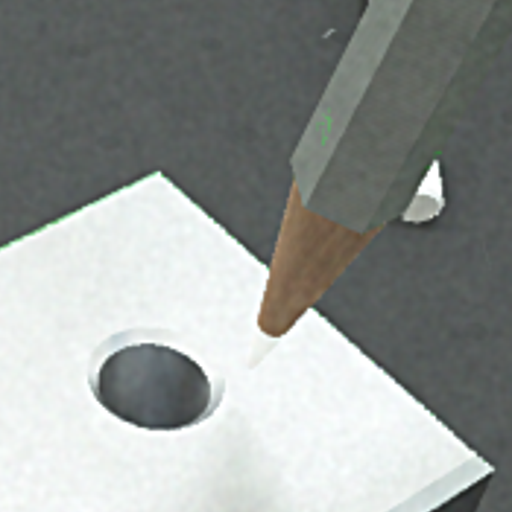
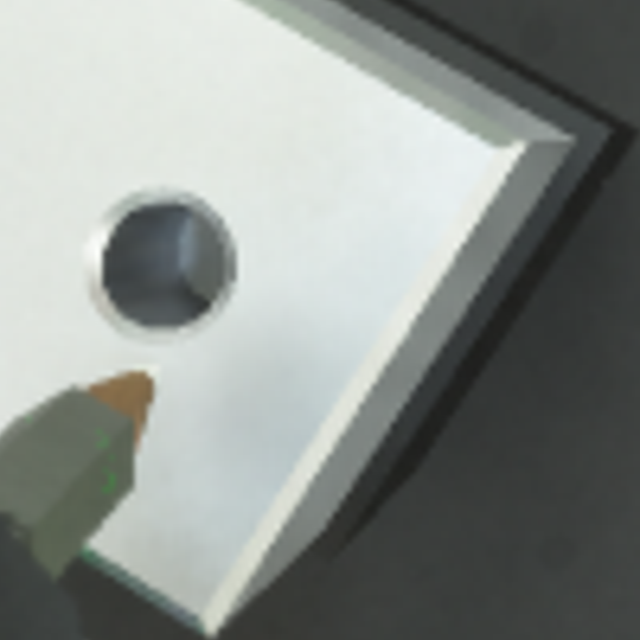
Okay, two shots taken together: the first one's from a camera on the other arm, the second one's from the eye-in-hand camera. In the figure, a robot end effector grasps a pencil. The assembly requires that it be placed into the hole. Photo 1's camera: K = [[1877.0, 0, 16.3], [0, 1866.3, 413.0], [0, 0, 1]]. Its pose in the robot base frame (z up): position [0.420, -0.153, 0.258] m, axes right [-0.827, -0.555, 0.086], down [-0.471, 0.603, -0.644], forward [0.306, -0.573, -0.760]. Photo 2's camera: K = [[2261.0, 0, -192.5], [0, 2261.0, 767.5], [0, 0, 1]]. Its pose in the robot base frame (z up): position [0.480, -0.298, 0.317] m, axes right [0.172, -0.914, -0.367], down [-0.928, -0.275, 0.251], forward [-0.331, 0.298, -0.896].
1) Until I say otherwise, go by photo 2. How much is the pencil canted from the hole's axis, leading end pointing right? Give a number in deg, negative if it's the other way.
+1
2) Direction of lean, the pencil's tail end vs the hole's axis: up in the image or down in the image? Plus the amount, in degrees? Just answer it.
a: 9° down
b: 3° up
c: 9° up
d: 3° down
a
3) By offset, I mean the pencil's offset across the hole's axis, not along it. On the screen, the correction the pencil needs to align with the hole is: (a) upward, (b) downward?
(a) upward
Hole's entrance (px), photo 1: [156, 377]
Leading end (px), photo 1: [250, 364]
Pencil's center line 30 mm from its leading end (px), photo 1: [379, 127]
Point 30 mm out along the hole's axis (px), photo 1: [211, 124]
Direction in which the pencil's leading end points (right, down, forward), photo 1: [-0.22, 0.58, 0.79]
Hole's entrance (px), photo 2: [159, 267]
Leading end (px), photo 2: [155, 370]
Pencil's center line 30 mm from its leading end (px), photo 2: [49, 479]
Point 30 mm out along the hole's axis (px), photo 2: [60, 289]
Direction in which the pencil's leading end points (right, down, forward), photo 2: [0.37, -0.40, 0.84]
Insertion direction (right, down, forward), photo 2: [0.37, -0.25, 0.90]
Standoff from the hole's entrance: 4.8 mm
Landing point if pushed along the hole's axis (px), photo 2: [168, 364]
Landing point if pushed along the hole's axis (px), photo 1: [241, 400]
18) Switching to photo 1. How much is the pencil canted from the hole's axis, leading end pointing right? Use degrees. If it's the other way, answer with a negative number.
-9
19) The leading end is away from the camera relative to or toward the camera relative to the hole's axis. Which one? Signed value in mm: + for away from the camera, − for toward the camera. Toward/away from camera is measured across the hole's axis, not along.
-0.2
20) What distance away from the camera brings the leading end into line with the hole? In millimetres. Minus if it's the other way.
+0.2
